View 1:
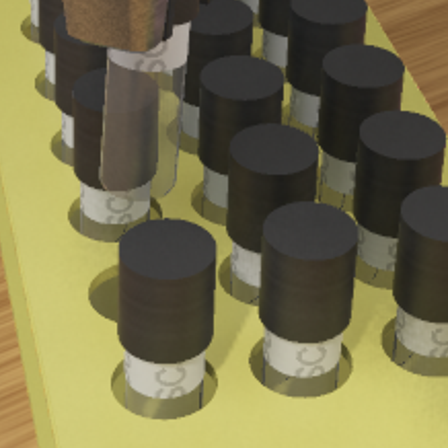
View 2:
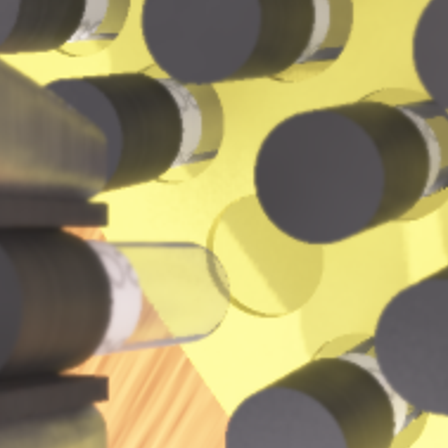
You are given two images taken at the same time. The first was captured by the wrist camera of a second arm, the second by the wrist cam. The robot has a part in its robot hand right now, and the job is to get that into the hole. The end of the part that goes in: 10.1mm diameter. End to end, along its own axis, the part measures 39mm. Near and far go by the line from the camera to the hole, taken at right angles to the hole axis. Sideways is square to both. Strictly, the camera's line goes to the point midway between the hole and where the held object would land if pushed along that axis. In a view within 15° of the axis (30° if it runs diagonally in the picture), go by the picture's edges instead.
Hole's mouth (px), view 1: (138, 292)
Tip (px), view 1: (137, 184)
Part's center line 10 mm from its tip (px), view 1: (142, 116)
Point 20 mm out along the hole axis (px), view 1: (139, 174)
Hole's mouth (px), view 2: (263, 255)
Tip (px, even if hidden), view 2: (187, 291)
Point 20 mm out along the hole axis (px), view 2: (181, 286)
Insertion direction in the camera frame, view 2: [0.57, -0.14, 0.81]
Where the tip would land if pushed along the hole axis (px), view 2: (263, 262)
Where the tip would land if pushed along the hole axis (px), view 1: (136, 295)
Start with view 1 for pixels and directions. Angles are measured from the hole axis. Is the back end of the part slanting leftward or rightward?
It slants rightward.
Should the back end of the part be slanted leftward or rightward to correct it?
It should be slanted leftward.
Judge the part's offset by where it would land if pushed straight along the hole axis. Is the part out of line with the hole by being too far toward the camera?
Yes
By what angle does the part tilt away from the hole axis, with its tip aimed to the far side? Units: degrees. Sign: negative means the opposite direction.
-8
